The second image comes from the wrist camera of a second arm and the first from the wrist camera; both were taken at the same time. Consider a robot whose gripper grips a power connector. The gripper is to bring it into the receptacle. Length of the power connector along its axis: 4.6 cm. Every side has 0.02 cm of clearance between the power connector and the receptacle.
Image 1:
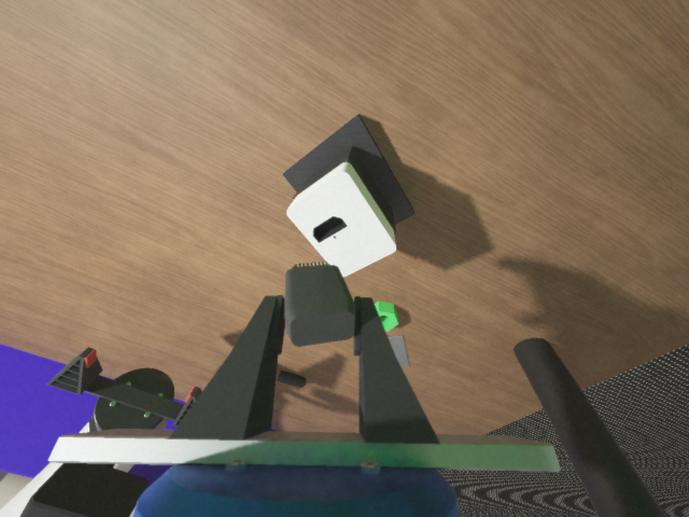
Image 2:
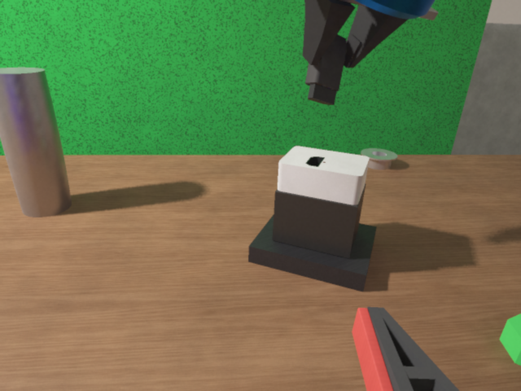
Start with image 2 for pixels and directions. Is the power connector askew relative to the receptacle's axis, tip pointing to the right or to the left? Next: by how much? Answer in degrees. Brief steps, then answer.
Tip at (319, 101)
30 mm back along its center line: (327, 58)
If it were straight, that would be at (323, 57)
The difference has a component of 3.6 px to the right
At about 1.46 px/mm, that's 3.6 / 1.46 = 2.5 mm
Its back end leans asin(2.5 / 30) = 5° that way, so its tip points to the left
=> 5° left
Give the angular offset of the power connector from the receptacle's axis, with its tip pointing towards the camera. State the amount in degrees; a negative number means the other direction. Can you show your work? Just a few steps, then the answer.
If it were straight, the power connector would be seen about 79° from end-on
It's seen about 99° from end-on
Its back end leans 99 - 79 = 20° further from the camera, so its tip points nearer to the camera
=> 20
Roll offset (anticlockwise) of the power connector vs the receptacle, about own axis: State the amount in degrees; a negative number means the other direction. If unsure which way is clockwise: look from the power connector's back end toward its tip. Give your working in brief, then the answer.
Across its tip, its midline runs from (308, 98) to (329, 105)
Matched to the receptacle, that would run from (316, 98) to (321, 104)
So it's rolled about 36° clockwise
=> -36
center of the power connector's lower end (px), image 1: (311, 270)
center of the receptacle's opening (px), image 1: (327, 228)
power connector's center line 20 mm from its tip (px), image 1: (315, 290)
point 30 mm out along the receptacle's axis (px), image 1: (320, 253)
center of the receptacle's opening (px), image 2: (314, 161)
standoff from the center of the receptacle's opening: 45.2 mm
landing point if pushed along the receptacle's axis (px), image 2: (313, 161)
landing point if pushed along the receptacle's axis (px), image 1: (325, 228)
